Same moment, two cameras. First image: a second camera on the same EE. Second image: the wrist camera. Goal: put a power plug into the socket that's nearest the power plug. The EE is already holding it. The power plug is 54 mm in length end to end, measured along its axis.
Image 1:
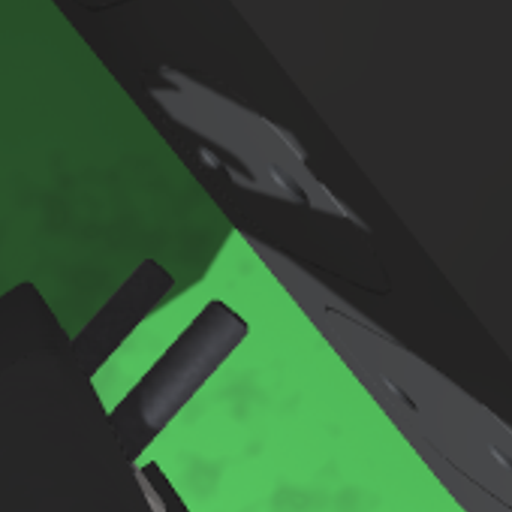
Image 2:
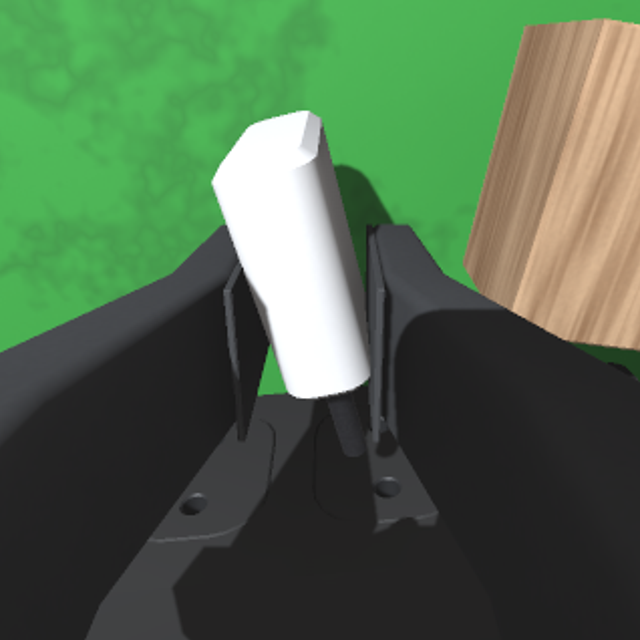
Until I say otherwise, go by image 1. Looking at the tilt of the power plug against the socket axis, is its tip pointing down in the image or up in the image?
up
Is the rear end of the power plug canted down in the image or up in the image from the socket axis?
down
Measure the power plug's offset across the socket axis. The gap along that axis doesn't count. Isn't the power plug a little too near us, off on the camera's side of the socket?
Yes
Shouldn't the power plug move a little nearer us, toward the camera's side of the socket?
No
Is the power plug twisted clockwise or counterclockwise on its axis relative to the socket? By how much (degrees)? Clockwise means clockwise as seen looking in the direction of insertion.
clockwise, 1 degree
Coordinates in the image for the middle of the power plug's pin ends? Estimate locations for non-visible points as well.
x=193, y=288
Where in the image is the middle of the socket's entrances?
x=247, y=172
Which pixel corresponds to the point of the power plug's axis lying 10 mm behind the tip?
x=130, y=358
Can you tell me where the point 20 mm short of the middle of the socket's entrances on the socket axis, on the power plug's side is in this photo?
x=104, y=290
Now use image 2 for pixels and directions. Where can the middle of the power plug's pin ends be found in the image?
x=354, y=415
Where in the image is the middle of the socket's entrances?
x=382, y=453
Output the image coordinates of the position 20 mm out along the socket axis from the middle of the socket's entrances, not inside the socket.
x=375, y=372
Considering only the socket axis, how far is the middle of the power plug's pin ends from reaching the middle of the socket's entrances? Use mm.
13 mm
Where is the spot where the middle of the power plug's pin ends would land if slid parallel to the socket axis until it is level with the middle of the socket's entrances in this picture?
x=359, y=465
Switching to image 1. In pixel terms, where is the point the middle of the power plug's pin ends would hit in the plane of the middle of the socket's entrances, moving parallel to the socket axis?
x=287, y=211
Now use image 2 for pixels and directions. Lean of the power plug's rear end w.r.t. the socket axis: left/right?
left
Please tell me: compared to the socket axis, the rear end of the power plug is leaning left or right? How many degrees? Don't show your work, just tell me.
left, 8 degrees
